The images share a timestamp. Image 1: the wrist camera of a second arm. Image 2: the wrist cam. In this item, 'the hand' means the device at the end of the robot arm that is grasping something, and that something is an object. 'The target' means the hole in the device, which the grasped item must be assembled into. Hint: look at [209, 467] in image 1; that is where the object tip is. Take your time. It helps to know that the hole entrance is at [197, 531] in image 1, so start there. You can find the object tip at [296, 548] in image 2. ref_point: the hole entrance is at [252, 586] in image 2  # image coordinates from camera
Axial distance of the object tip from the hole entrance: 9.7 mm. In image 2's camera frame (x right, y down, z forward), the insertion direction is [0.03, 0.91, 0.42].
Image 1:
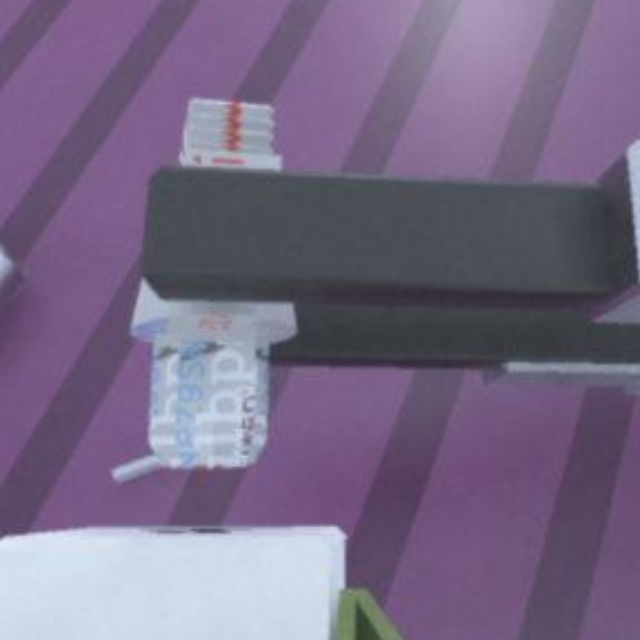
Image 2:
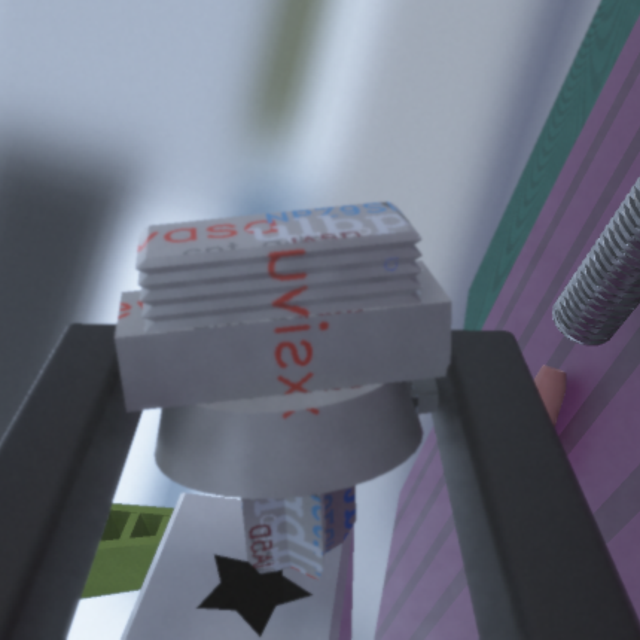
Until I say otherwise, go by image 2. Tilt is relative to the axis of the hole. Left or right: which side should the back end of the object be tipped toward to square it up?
Right

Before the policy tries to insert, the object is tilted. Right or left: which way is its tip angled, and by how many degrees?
Right, 2.5 degrees

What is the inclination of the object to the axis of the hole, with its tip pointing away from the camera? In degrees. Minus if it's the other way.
-1.4

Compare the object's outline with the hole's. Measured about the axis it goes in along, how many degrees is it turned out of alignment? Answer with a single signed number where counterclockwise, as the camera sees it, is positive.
+16.7 degrees

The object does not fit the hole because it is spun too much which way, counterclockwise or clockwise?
counterclockwise

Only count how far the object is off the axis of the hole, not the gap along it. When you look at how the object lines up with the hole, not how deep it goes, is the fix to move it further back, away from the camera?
Yes
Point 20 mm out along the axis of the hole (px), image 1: [205, 399]
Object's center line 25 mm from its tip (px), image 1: [214, 317]
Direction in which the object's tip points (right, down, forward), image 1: [0.02, 0.97, -0.26]
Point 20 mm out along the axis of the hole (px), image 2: [248, 496]
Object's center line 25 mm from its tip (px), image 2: [287, 424]
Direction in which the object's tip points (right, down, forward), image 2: [0.08, 0.92, 0.40]
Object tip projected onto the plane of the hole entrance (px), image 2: [296, 590]
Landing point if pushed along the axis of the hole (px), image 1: [205, 529]
